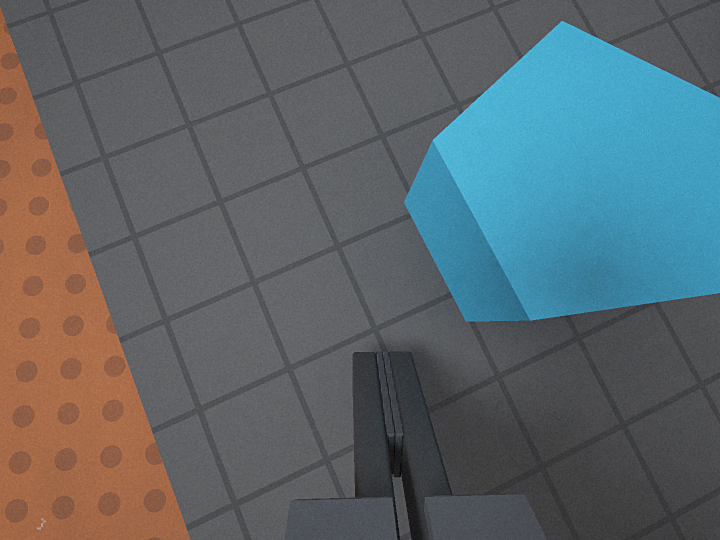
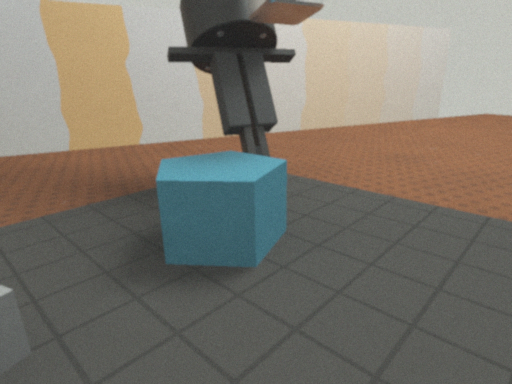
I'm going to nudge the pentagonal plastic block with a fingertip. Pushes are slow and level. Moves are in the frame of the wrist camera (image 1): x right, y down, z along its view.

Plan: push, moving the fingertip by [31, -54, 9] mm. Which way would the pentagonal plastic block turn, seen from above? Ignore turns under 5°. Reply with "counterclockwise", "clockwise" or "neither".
clockwise
